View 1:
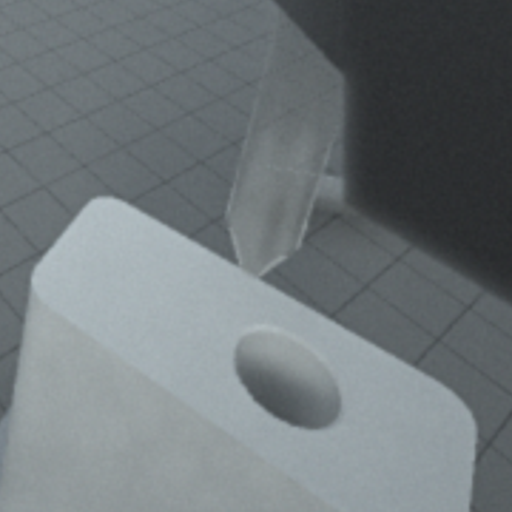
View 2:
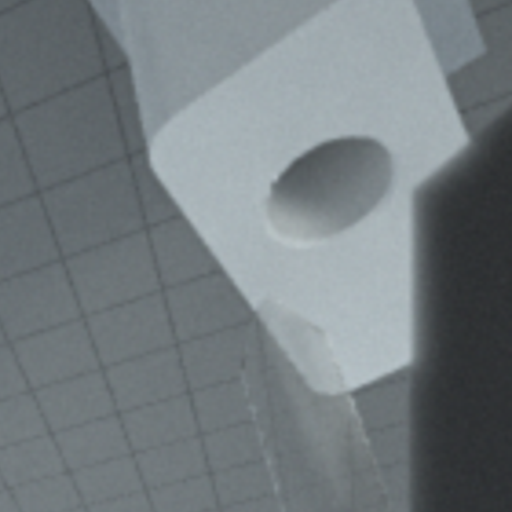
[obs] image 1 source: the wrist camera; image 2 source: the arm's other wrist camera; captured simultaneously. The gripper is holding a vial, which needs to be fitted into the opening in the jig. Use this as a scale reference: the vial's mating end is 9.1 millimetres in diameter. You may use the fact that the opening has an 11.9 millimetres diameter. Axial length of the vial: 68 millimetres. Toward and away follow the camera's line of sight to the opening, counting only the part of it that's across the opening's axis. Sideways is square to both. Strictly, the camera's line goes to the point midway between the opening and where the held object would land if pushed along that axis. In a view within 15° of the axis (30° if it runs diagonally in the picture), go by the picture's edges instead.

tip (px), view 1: (249,271)
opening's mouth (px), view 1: (287,374)
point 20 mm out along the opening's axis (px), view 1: (329,248)
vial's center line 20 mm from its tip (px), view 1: (283,157)
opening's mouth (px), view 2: (329,194)
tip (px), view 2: (267,306)
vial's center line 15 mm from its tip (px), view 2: (300,404)
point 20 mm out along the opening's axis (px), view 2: (376,337)
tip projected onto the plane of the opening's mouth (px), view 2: (264,292)
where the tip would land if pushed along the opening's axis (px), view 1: (246,283)
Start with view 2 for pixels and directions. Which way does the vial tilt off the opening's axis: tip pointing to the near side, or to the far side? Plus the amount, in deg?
1° to the far side
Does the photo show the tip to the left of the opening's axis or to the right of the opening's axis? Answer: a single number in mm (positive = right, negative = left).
-8
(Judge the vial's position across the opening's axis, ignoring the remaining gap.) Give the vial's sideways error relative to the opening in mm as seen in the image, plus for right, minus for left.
-8 mm
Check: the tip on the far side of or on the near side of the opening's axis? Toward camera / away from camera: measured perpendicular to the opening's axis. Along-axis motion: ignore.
far side
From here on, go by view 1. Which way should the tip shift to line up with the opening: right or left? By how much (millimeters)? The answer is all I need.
7 mm right
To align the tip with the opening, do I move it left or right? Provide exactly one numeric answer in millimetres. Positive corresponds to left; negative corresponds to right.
-7
